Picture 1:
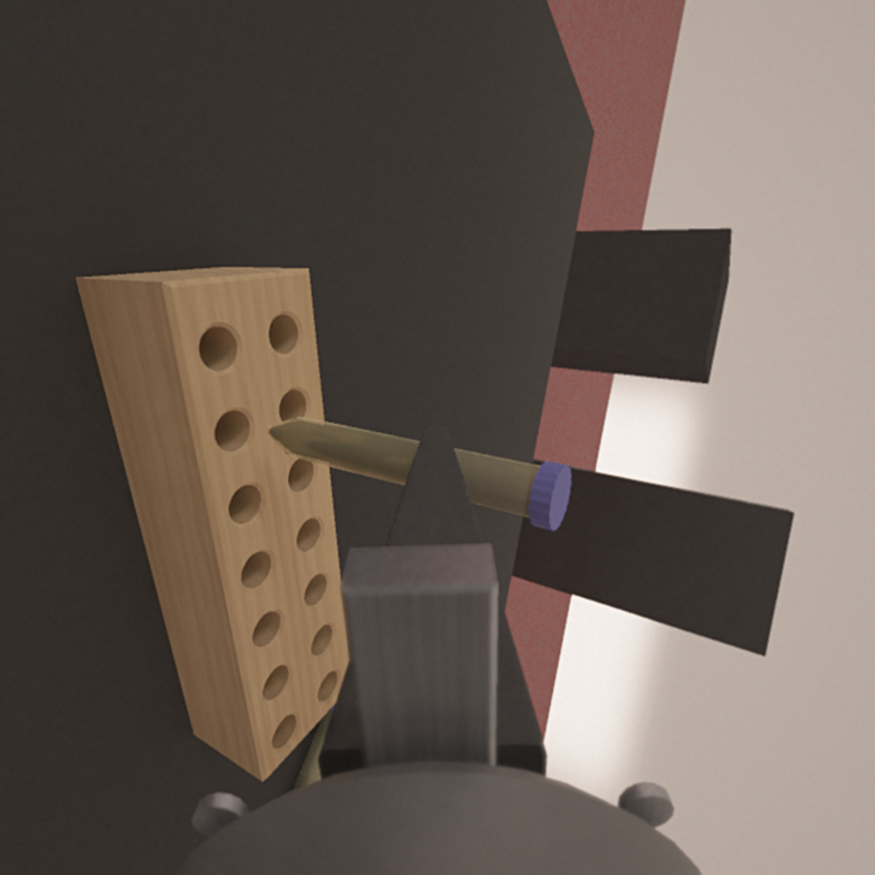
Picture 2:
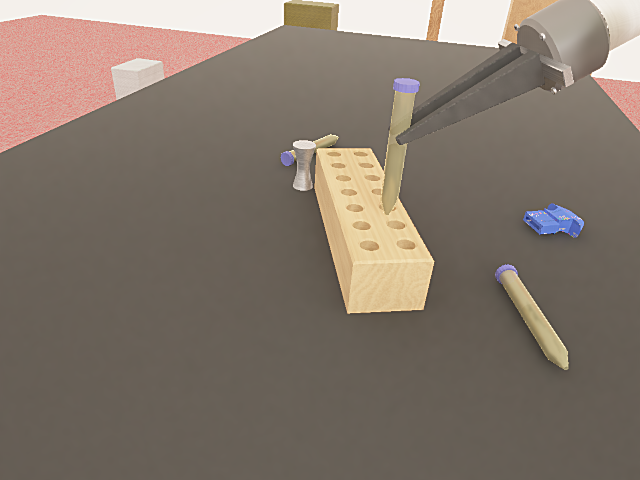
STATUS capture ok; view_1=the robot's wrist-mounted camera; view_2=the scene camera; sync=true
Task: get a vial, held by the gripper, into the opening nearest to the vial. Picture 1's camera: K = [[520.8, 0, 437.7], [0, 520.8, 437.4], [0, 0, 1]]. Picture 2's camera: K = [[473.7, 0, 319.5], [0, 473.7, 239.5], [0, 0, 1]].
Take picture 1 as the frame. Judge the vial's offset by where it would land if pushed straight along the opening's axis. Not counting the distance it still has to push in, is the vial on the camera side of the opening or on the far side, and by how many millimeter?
On the far side, 9 mm.

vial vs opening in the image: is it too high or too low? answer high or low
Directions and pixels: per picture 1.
high
